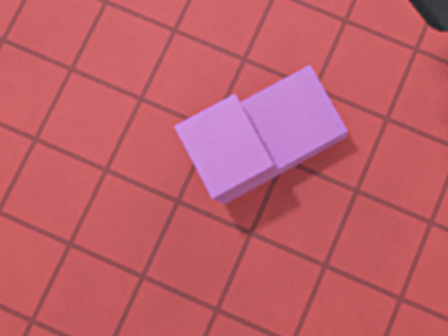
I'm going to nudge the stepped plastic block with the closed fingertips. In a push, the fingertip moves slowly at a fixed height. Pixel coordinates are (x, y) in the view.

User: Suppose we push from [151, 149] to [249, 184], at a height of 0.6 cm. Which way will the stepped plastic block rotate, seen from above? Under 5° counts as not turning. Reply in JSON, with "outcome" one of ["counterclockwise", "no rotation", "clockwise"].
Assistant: {"outcome": "counterclockwise"}

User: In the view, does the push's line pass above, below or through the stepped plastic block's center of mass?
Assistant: Below it

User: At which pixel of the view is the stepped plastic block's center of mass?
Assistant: [254, 139]

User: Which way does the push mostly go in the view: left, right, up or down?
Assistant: right
